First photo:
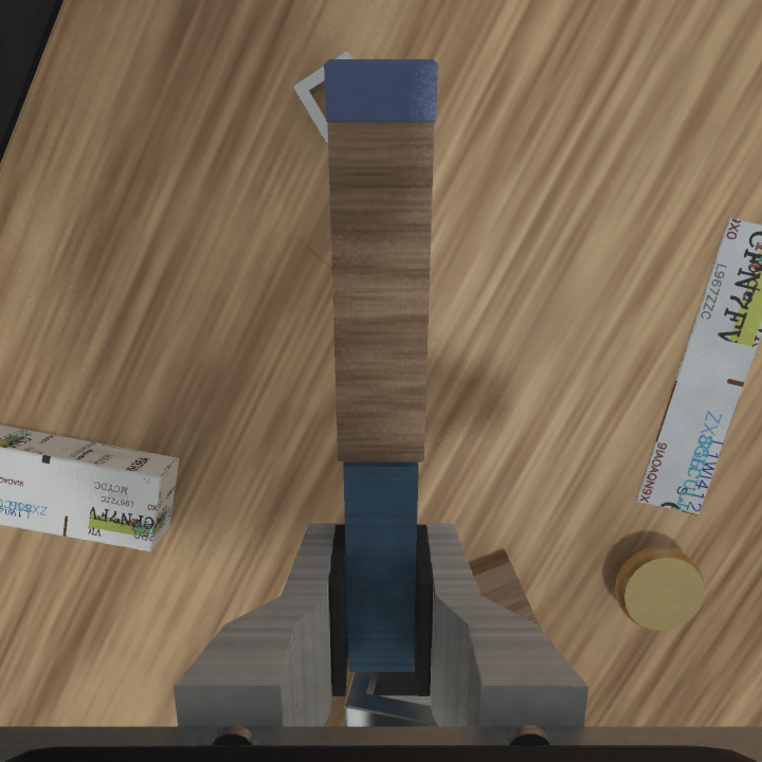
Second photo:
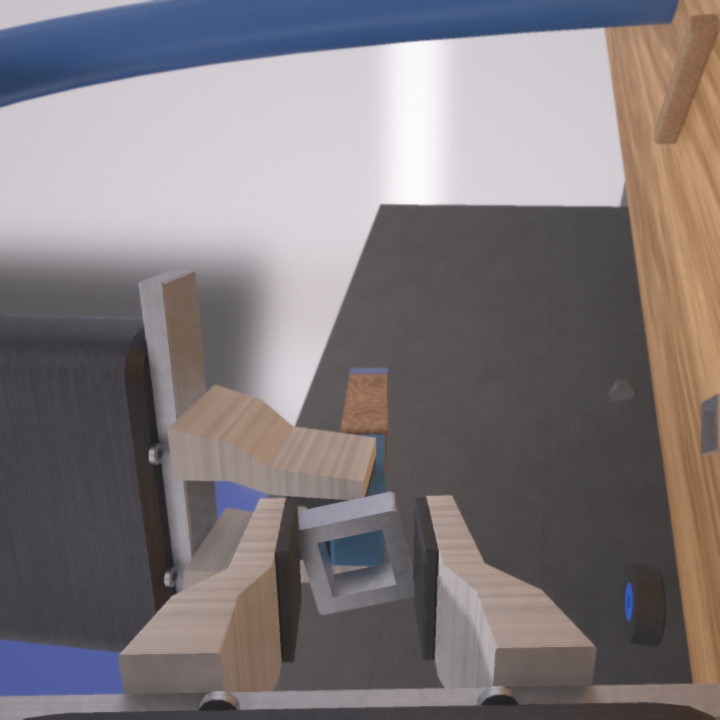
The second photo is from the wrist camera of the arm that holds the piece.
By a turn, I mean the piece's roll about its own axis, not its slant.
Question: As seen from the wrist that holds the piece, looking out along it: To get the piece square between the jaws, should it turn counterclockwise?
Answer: No

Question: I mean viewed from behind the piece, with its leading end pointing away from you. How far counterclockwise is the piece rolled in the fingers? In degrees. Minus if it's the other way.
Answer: 12.5

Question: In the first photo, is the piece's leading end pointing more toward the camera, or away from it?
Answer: Toward

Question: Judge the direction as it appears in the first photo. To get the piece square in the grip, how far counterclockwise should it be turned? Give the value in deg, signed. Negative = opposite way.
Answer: 12.5

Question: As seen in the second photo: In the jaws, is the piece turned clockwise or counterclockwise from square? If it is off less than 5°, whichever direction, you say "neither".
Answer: Counterclockwise
